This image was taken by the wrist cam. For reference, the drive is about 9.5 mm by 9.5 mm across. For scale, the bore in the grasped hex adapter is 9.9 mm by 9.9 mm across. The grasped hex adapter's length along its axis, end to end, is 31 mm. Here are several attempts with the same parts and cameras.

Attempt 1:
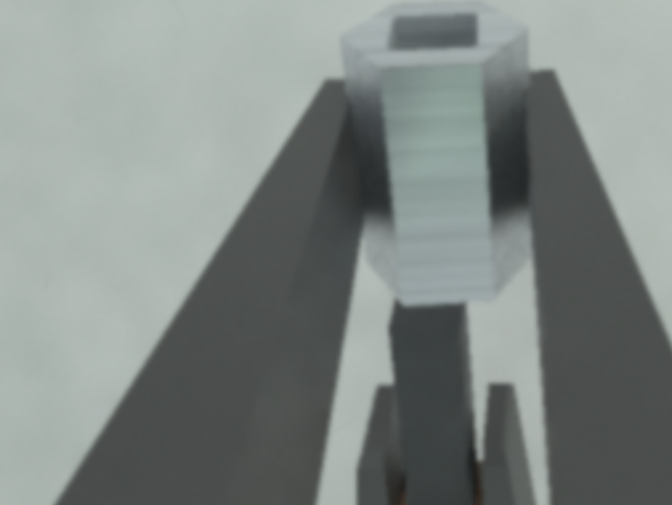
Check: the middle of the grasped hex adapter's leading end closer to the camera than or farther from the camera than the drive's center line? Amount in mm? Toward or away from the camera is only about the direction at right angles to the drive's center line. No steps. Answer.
5.7 mm closer

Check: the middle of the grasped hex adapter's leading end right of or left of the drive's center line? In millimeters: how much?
3.5 mm right

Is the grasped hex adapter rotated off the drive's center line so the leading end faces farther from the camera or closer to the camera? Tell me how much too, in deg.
0°

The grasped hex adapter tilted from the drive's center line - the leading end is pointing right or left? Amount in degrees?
0°

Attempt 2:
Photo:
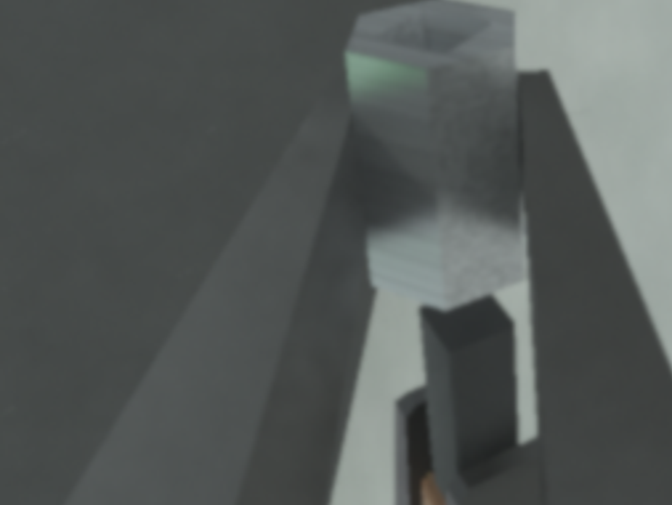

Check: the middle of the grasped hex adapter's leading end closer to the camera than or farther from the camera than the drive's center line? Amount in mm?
1.5 mm farther

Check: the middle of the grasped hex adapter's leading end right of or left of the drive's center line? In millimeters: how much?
1.4 mm left

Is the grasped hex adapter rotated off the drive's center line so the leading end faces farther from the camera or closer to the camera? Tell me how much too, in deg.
6° closer

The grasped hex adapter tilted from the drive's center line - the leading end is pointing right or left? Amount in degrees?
0°

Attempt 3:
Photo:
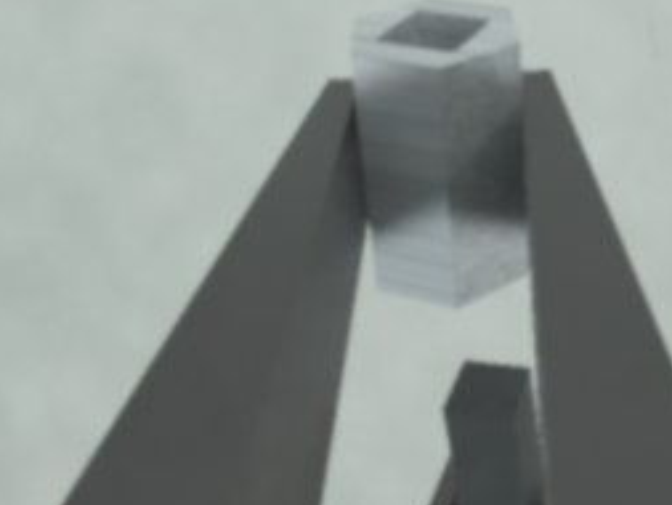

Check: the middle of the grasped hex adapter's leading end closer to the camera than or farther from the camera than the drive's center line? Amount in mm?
3.3 mm farther

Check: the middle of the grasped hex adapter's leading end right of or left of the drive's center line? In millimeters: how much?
2.0 mm left

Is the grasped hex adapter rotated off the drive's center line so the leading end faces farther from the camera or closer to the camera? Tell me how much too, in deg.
2° closer

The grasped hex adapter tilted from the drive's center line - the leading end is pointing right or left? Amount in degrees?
4° left

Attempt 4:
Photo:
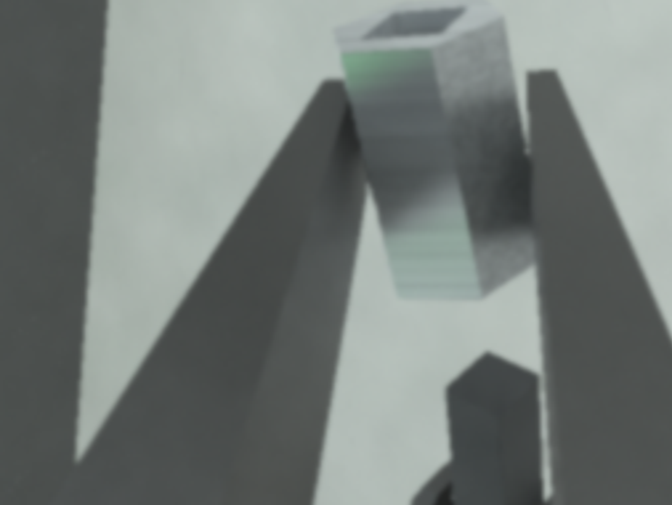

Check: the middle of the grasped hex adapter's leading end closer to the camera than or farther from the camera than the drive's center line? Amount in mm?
2.6 mm closer

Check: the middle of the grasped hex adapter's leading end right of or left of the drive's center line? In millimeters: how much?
2.6 mm left

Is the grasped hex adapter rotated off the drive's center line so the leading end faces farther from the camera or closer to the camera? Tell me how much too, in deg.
6° closer

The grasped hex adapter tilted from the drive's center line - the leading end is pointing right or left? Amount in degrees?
7° right

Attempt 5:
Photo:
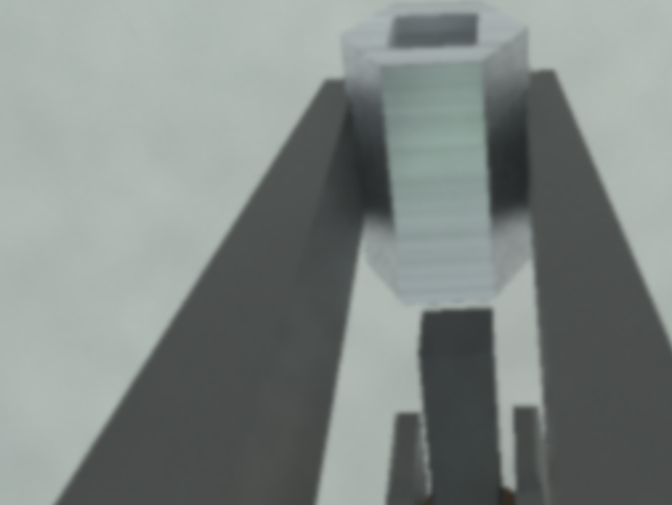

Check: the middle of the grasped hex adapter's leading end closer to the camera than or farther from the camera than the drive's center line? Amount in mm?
0.0 mm

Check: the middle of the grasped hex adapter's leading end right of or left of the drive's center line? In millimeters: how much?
0.0 mm

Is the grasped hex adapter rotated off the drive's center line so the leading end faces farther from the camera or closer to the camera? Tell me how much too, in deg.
0°

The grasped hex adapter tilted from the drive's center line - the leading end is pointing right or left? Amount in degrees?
0°

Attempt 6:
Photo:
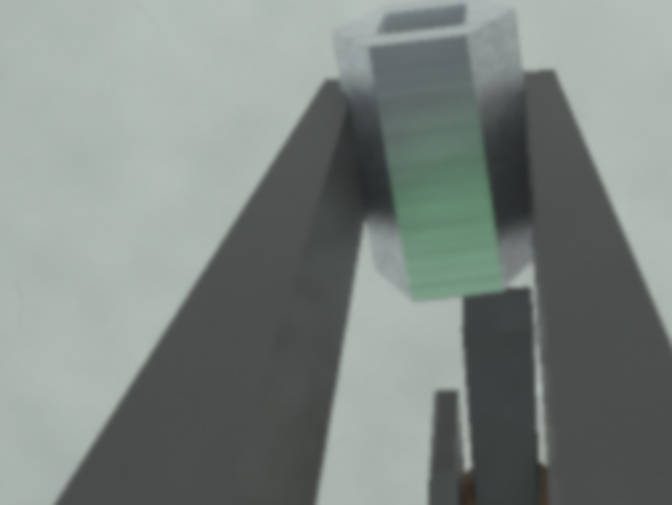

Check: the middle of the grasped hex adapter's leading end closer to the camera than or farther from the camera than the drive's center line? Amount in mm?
6.9 mm closer

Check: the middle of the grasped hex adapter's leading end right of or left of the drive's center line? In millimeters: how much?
4.3 mm left

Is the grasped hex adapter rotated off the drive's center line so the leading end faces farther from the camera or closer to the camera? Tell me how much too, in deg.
7° closer

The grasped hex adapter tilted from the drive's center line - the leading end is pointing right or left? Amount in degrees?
4° right

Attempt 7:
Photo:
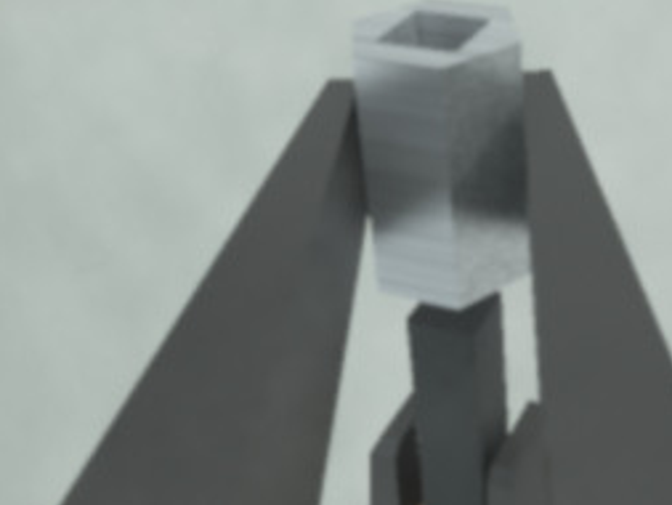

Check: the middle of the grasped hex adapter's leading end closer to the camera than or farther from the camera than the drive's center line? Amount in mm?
0.0 mm

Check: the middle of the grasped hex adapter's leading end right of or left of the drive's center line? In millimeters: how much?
0.0 mm

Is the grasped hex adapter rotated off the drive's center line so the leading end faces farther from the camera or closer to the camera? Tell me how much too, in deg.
0°

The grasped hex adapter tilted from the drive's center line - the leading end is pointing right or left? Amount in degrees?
0°

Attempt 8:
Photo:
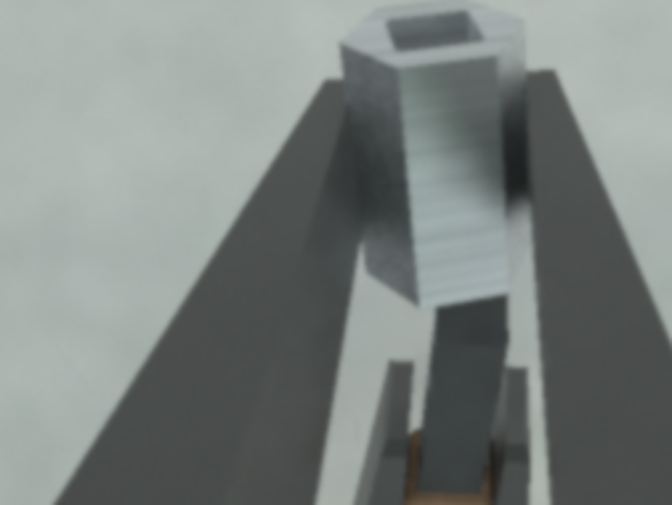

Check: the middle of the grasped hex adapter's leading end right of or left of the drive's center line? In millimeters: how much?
3.7 mm left

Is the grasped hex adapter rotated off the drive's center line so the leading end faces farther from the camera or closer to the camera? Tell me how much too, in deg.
11° closer

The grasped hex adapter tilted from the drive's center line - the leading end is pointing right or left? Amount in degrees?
10° right
